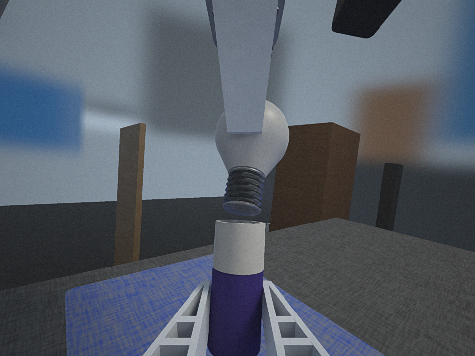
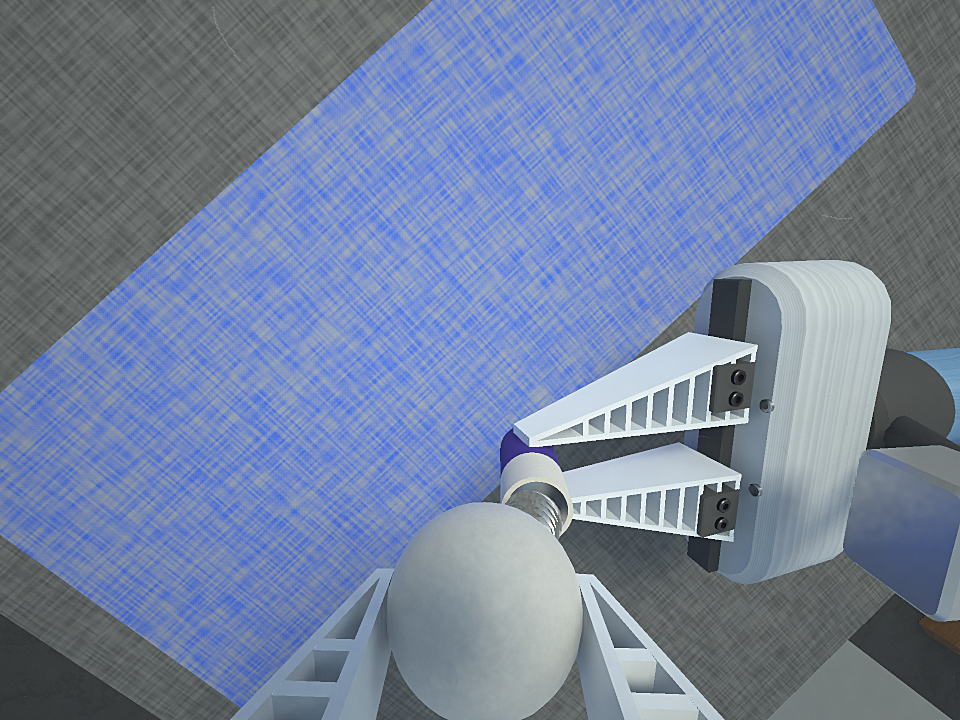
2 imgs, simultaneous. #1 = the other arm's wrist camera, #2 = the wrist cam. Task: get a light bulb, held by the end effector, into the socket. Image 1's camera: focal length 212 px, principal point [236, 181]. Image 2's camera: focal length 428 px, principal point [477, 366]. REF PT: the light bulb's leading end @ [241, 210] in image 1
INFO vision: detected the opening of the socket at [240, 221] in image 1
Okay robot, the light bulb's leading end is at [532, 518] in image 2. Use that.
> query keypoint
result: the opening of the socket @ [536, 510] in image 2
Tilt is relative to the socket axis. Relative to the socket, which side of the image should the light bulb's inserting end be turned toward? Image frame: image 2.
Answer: Left
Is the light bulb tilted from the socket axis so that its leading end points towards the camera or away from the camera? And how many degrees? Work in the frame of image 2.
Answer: Away, 8 degrees
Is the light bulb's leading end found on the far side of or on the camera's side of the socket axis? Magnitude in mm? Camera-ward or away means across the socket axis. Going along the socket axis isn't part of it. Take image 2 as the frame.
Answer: 0 mm
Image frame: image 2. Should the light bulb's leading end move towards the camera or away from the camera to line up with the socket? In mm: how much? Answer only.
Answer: 0 mm
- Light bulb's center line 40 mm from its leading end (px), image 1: [252, 134]
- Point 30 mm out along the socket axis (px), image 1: [244, 151]
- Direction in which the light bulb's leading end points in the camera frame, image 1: [-0.14, 0.90, -0.42]
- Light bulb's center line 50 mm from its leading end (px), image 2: [460, 644]
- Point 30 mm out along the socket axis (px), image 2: [549, 581]
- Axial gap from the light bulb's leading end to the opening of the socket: 5 mm
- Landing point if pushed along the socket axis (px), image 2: [531, 509]
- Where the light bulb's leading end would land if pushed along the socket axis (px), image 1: [240, 221]
